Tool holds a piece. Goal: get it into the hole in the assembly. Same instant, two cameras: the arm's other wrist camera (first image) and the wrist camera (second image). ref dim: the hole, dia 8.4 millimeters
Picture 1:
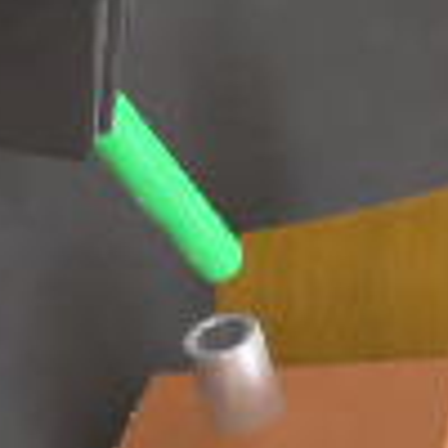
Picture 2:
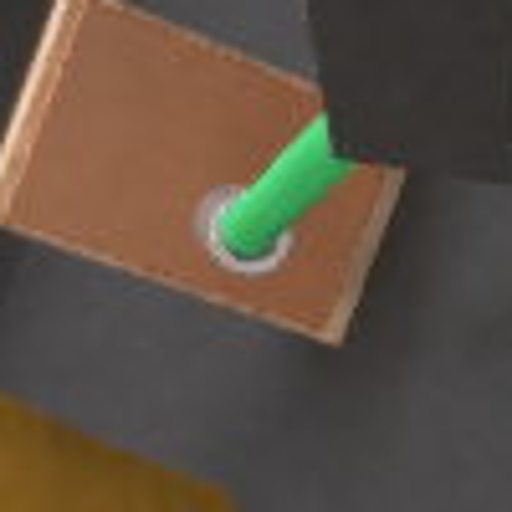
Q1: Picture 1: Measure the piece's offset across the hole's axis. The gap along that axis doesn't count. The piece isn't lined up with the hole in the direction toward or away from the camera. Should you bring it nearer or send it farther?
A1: Farther

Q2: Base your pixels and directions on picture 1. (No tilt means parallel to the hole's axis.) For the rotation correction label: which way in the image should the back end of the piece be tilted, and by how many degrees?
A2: Right, 12.7°

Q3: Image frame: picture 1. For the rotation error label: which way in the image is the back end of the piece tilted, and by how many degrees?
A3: Left, 12.7°

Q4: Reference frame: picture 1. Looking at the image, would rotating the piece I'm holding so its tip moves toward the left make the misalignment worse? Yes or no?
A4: No

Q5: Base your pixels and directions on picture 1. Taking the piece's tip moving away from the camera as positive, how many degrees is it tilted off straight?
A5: 26.2°

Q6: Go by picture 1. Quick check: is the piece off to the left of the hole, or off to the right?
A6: It's off to the right.
